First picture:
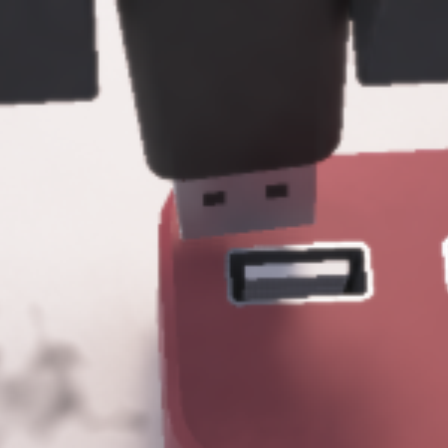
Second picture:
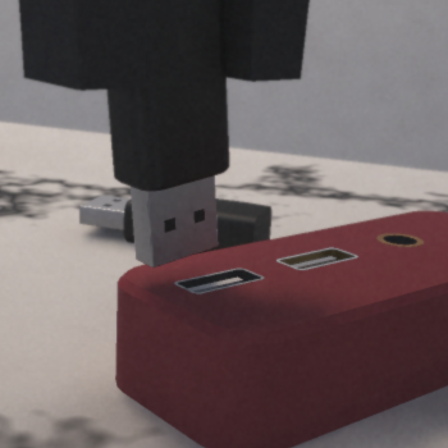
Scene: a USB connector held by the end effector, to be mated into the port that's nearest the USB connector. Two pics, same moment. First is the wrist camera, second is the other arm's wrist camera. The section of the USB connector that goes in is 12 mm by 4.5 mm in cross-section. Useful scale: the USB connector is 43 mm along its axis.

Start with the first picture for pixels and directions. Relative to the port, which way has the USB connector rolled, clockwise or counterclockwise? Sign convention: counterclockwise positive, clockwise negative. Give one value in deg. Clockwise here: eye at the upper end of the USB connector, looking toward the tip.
0

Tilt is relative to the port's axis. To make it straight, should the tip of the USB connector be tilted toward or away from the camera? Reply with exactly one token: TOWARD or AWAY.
TOWARD

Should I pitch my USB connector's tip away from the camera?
No.

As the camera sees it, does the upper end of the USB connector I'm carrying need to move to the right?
Yes

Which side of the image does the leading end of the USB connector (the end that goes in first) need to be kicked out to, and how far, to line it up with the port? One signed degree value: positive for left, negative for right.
7°

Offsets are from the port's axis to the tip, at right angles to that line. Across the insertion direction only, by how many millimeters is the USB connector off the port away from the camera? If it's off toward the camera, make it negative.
+3 mm

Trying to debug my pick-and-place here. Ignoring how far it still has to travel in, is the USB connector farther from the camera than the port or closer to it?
Farther

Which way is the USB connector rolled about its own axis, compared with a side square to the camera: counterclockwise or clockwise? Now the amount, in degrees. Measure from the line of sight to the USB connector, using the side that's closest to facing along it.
1° counterclockwise
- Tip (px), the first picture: (246, 211)
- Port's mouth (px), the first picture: (298, 273)
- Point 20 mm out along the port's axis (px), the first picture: (331, 125)
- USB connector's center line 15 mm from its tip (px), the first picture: (239, 95)
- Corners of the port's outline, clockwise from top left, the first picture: (228, 252), (363, 245), (368, 295), (232, 302)
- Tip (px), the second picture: (177, 253)
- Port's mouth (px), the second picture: (219, 280)
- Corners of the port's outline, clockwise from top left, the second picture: (175, 283), (240, 268), (263, 278), (196, 293)
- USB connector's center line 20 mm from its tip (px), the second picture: (169, 120)
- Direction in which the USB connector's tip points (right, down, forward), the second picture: [0.05, 0.95, 0.32]
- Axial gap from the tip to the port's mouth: 4 mm
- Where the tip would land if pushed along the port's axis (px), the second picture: (176, 278)
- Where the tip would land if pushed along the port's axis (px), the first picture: (242, 237)

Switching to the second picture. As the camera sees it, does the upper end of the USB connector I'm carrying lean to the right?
No

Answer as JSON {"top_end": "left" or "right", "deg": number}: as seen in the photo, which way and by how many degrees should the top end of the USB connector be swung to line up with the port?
{"top_end": "right", "deg": 5}
